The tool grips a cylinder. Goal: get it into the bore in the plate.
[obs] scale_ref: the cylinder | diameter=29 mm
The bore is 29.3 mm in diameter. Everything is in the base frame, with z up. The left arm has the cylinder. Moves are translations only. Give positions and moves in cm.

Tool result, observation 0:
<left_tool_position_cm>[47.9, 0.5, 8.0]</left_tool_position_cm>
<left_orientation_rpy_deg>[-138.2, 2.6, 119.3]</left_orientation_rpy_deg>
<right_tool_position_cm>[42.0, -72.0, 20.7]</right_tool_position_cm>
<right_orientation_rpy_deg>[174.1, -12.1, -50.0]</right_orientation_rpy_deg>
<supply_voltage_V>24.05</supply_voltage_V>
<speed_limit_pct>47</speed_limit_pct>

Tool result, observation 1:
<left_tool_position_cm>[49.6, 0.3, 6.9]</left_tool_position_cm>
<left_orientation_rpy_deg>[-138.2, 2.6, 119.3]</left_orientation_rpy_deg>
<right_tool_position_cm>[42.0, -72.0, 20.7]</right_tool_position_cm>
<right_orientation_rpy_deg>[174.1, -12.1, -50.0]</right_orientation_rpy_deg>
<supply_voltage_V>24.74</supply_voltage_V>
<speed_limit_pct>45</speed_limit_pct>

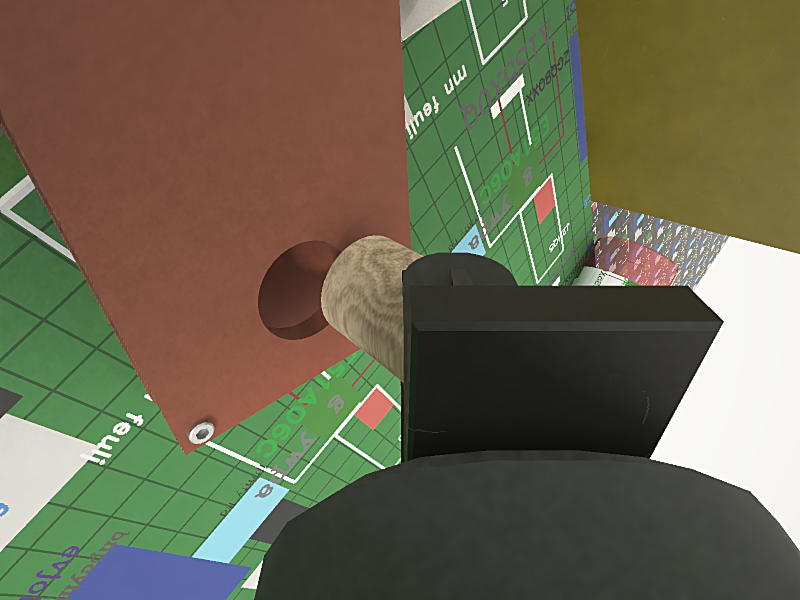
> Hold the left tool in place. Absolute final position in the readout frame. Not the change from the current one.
[49.6, 0.3, 6.9]
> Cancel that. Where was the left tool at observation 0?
[47.9, 0.5, 8.0]
